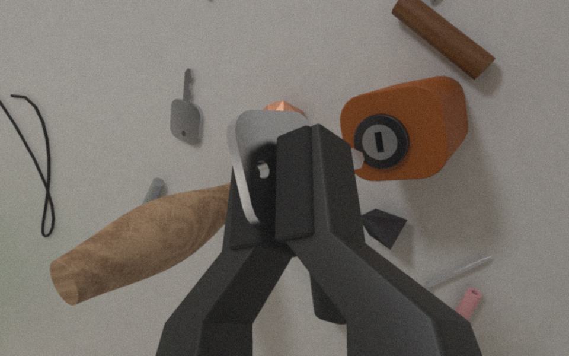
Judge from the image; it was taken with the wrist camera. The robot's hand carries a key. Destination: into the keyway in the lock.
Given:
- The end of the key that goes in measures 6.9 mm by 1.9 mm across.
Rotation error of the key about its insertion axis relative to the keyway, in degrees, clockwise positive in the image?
-11
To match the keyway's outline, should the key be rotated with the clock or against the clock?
with
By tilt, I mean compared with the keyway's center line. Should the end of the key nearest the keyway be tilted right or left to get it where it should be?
left
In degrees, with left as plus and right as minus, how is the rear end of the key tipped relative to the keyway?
+10°
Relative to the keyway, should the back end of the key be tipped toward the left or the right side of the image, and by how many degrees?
Toward the right side, 10 degrees
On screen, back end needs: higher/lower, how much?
Lower, 8°
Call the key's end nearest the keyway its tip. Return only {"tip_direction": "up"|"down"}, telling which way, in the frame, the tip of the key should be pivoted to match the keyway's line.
{"tip_direction": "up"}
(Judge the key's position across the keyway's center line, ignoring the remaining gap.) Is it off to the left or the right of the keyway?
right
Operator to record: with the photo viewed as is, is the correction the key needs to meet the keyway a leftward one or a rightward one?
Leftward
